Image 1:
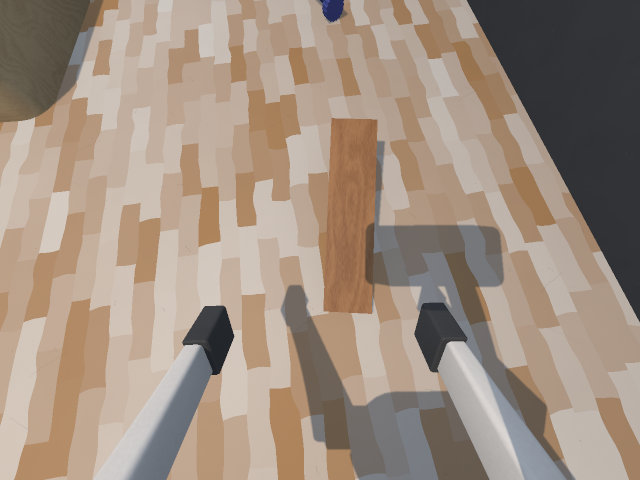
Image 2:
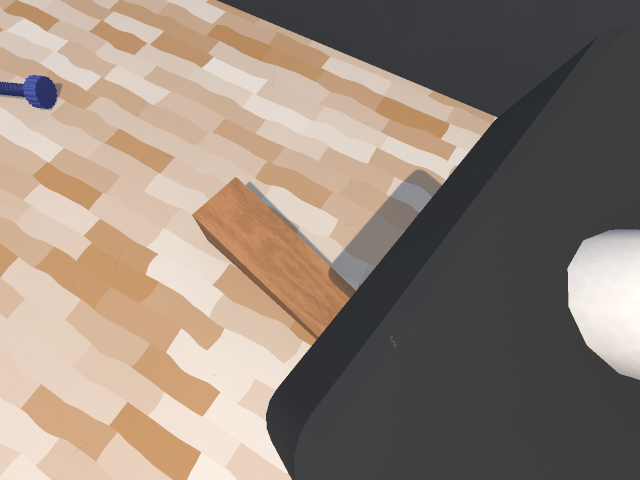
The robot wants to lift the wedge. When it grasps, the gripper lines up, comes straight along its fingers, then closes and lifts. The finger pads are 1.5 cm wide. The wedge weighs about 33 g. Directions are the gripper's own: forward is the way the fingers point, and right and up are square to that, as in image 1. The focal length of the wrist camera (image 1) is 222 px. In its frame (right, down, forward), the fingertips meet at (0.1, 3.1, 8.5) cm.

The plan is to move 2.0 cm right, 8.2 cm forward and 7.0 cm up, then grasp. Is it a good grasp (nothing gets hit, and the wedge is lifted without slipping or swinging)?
No

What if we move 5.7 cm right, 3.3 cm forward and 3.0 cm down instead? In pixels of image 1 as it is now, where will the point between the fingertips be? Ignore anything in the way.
(423, 310)

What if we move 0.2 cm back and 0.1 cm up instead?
(323, 323)
